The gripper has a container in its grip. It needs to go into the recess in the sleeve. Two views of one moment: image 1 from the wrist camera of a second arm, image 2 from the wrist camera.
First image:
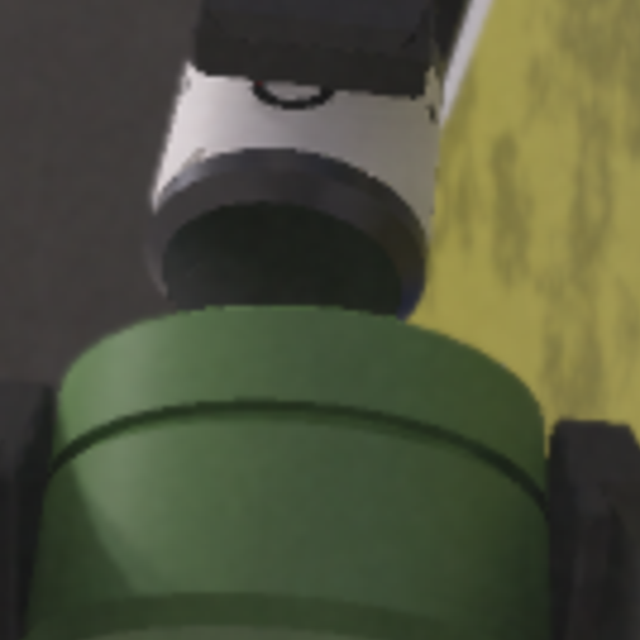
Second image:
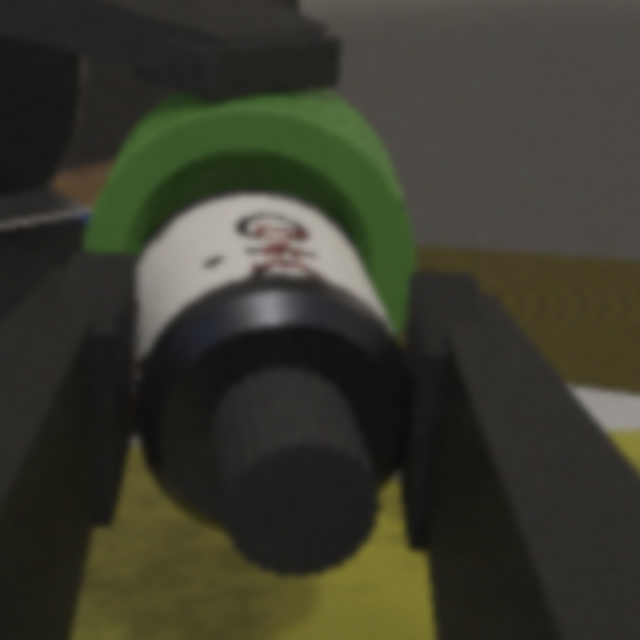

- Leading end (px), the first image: [280, 284]
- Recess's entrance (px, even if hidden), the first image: [299, 420]
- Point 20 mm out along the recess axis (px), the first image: [310, 224]
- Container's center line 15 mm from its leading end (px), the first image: [301, 164]
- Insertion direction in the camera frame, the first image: [-0.09, 0.85, -0.52]
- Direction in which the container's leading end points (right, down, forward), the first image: [-0.17, 0.75, -0.64]
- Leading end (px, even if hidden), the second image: [243, 289]
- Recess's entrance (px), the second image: [247, 269]
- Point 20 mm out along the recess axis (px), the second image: [241, 332]
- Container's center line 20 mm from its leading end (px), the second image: [266, 378]
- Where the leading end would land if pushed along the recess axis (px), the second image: [246, 250]
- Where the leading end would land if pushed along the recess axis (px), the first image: [271, 417]

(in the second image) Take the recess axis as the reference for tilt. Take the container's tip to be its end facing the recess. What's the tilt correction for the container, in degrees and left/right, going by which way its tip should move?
9° right

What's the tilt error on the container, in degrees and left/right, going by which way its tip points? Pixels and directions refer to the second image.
9° left

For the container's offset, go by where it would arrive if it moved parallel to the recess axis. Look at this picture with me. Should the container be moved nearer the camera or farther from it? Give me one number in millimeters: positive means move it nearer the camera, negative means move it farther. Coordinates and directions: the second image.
-2 mm

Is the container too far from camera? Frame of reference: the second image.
No

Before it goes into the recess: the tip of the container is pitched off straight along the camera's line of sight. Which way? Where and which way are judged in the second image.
Toward the lens

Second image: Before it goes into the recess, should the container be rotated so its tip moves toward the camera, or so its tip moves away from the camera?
It should be rotated so its tip moves away from the camera.

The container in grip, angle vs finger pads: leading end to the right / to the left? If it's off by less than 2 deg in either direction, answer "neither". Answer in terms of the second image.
Left

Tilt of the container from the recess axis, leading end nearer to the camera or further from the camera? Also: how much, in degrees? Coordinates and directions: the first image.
Nearer, 9 deg

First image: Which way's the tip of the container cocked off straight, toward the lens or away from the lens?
Toward

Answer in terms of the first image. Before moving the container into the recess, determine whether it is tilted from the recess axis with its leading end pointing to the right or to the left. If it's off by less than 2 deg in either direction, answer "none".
Left

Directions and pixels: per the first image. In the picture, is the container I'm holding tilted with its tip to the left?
Yes
